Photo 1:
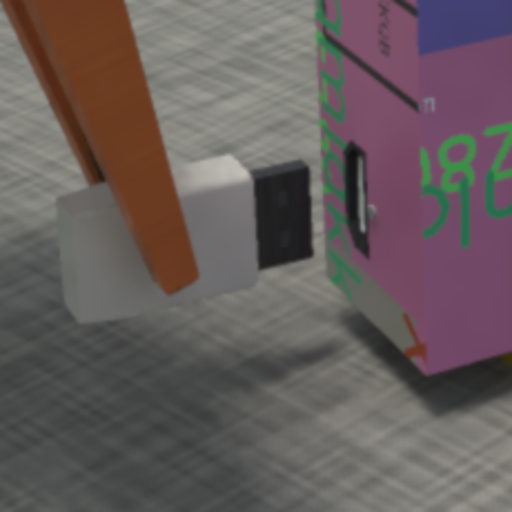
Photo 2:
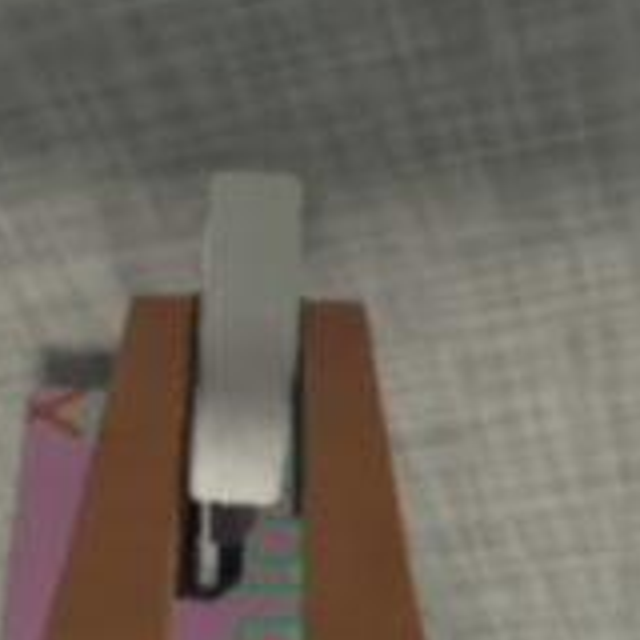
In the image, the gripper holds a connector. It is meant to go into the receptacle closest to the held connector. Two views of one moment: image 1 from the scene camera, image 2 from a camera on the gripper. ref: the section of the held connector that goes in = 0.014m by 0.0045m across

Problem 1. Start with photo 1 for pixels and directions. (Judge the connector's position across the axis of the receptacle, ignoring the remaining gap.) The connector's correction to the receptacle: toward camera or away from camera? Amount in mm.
Toward camera, 2 mm.
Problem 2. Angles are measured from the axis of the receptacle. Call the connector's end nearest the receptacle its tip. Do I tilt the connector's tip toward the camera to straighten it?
No.
